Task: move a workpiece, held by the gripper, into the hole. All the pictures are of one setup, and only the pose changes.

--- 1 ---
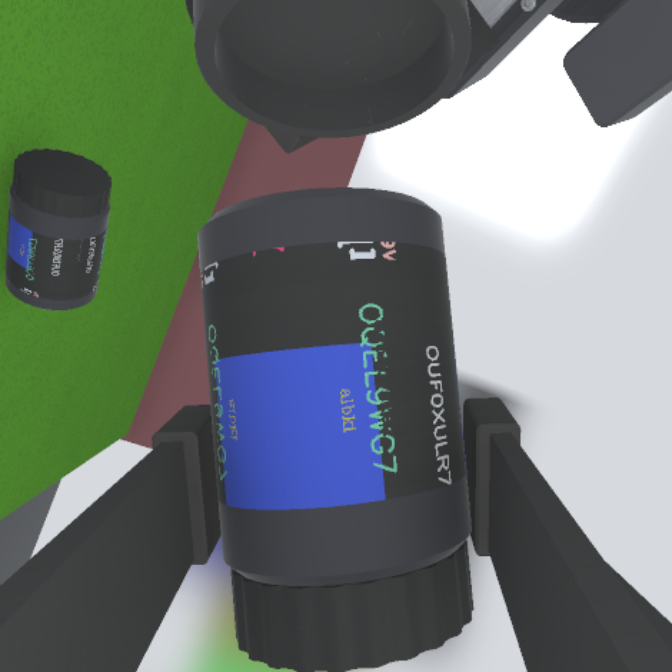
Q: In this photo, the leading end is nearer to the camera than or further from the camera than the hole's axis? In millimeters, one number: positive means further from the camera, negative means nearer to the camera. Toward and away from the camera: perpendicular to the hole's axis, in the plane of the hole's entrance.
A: 0
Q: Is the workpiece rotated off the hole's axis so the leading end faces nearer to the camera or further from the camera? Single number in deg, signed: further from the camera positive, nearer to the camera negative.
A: -9.1
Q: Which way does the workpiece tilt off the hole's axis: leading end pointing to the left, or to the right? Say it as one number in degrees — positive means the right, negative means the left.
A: -0.3
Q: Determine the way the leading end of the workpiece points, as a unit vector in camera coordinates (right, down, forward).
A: [-0.09, -0.99, 0.04]

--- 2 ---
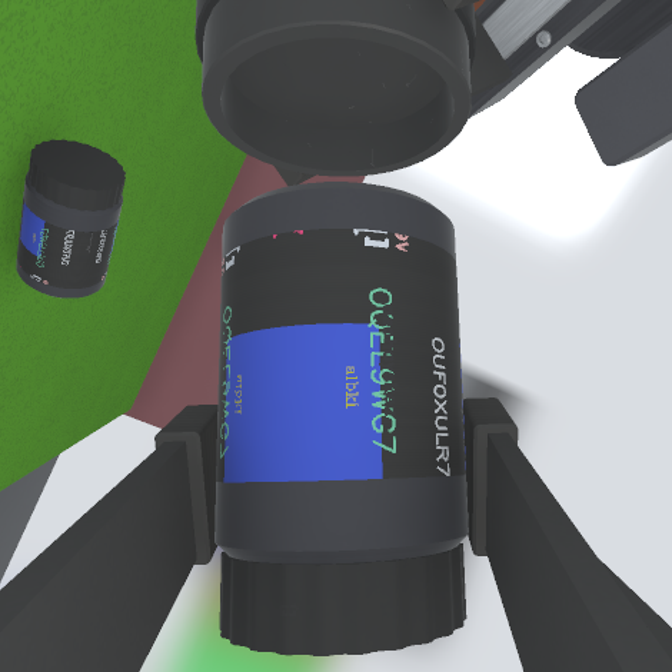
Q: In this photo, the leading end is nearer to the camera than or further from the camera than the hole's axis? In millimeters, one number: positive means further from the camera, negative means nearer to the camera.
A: 0
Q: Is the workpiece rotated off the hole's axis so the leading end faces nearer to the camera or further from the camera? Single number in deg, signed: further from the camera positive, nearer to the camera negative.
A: 0.0
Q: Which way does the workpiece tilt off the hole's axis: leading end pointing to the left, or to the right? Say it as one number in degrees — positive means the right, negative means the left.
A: 0.0
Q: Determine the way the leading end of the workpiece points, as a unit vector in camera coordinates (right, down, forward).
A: [-0.03, -0.98, 0.18]

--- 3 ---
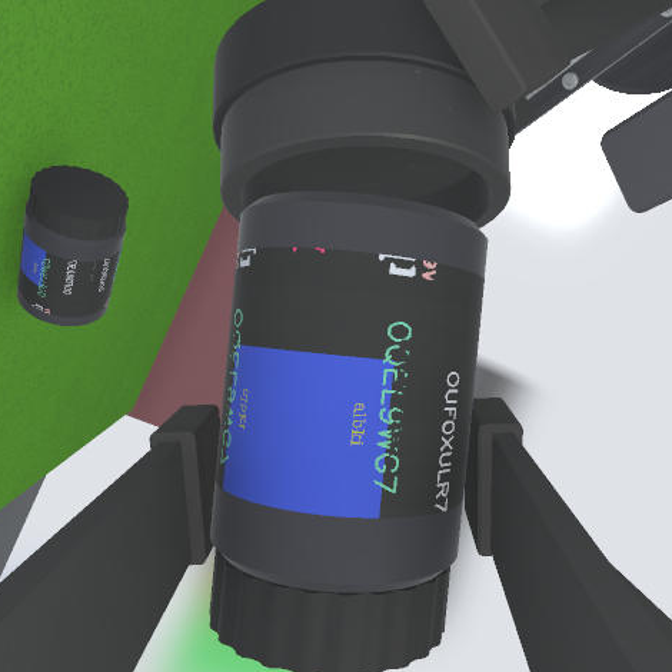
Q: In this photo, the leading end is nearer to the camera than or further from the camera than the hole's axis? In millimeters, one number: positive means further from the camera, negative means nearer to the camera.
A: -3
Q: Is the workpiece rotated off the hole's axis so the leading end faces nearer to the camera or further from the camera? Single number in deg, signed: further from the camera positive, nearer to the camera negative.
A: -9.8
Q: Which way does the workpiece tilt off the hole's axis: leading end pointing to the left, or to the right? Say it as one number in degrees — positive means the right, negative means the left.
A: +6.6
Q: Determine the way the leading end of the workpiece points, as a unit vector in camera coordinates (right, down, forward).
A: [0.10, -1.00, 0.00]
